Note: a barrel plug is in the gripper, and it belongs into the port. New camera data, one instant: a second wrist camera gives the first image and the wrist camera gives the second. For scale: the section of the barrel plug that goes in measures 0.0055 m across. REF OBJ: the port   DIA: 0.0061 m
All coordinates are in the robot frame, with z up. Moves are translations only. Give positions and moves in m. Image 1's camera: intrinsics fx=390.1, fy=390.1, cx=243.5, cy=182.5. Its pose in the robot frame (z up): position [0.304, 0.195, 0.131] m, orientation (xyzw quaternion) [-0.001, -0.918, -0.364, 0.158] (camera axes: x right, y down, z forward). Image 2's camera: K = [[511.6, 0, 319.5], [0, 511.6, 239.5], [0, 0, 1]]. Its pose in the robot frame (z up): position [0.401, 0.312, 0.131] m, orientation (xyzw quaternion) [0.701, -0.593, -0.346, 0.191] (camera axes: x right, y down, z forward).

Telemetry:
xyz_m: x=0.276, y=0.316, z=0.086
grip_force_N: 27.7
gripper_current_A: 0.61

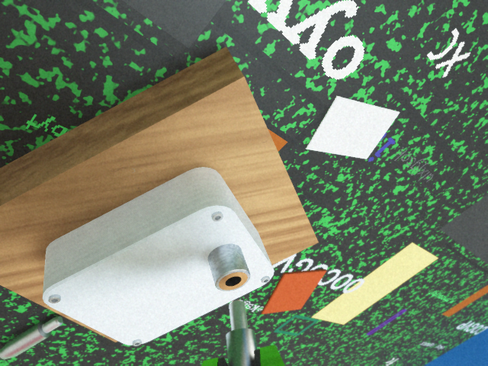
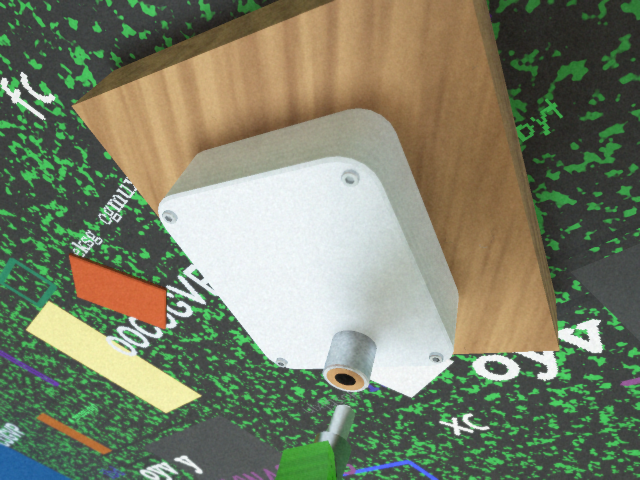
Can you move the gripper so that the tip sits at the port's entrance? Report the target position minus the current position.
x=-0.002, y=0.002, z=-0.010
